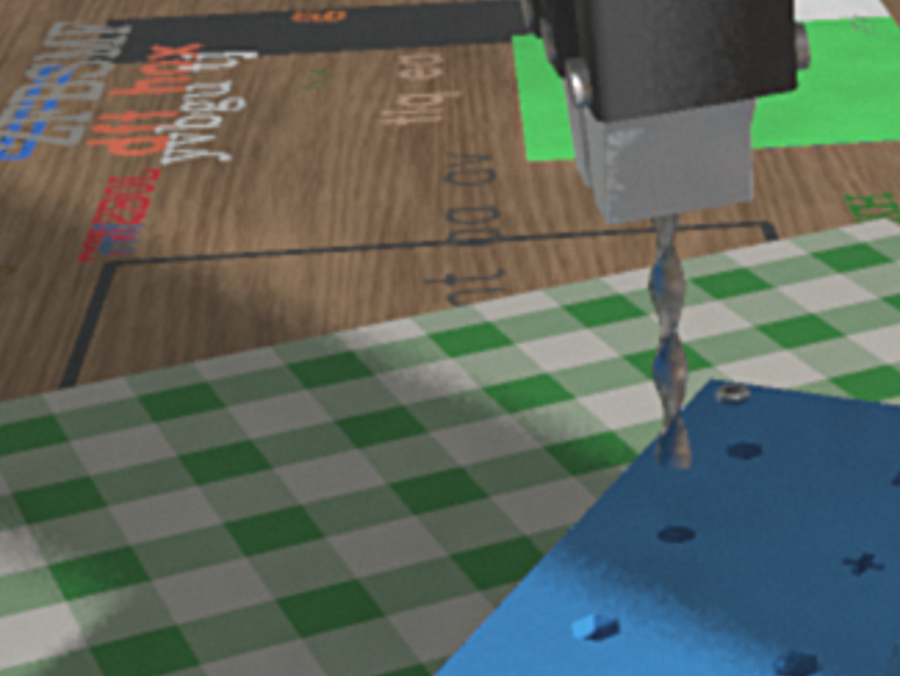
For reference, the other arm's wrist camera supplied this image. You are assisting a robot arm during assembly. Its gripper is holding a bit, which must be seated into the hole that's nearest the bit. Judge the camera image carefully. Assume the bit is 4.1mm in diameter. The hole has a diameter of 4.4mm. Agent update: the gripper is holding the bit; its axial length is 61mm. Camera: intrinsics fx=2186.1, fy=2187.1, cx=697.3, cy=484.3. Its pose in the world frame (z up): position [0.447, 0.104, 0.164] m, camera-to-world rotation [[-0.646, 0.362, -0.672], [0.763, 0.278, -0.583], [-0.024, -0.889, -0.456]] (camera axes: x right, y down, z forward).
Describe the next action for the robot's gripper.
It's lined up and straight, so guide it straight in.
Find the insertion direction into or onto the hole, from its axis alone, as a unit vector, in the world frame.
[0.00, 0.00, -1.00]
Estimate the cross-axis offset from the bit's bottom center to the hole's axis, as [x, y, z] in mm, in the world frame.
[0.0, 0.1, 0.0]
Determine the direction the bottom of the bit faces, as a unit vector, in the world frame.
[0.00, 0.00, -1.00]
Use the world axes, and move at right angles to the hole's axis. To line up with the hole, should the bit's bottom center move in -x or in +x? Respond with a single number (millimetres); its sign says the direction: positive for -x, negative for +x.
0
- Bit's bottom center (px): (673, 464)
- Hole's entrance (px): (676, 532)
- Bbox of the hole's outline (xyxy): [657, 523, 694, 541]
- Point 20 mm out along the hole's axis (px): (670, 374)
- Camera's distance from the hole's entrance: 25.2 cm
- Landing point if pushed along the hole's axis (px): (675, 532)
